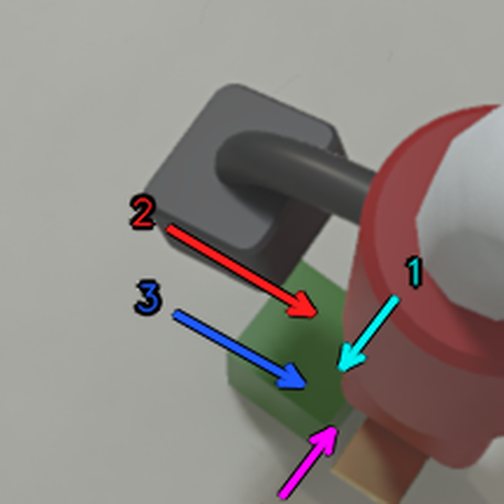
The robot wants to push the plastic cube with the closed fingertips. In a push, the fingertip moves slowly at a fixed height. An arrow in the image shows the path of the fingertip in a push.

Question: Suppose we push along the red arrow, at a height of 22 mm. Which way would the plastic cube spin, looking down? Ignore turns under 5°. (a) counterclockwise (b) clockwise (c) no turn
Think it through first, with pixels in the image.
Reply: The push goes from (170, 229) to (311, 312).
In the image, it goes mostly right.
The center of mass is at (311, 357).
The push's line passes above the center of mass.
Pushing right, above the center of mass, turns it clockwise.
Answer: b
